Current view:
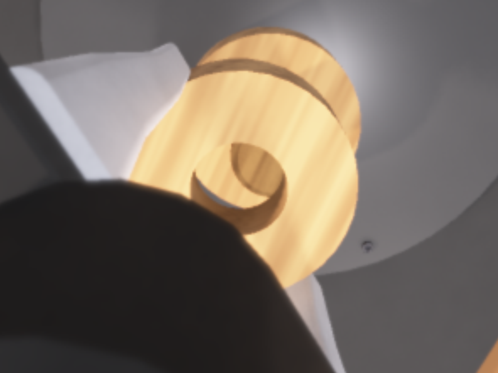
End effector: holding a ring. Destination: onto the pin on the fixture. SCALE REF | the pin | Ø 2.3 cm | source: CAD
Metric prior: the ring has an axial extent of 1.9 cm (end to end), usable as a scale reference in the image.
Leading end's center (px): [239, 166]
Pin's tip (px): [273, 159]
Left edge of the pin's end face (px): [238, 160]
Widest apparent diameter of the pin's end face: 72 px
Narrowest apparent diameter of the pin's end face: 68 px
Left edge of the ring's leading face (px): [131, 171]
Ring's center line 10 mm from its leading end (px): [239, 178]
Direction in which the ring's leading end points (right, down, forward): [-0.02, -0.34, 0.94]
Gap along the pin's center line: 1.5 mm
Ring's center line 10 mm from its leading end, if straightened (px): [239, 178]
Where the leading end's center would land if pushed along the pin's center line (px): [239, 165]
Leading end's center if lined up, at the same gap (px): [274, 160]
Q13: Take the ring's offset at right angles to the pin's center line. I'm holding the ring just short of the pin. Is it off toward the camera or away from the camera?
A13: It's off away from the camera.
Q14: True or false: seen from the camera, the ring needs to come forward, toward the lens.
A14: True
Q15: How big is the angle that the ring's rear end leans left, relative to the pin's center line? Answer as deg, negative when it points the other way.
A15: 0
